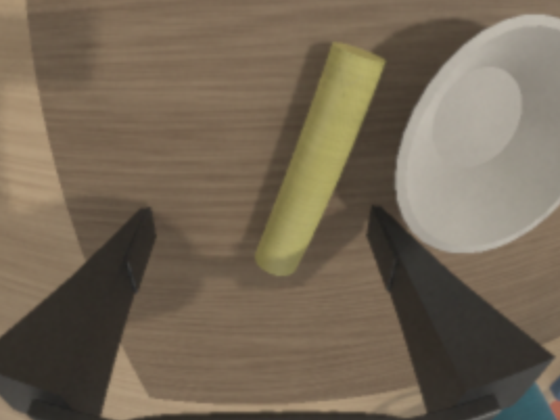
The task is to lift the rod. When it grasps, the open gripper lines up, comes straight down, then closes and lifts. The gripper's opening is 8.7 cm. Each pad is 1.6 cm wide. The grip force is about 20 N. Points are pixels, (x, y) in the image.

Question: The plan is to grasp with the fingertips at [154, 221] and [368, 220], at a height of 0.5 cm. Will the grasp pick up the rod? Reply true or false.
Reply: true
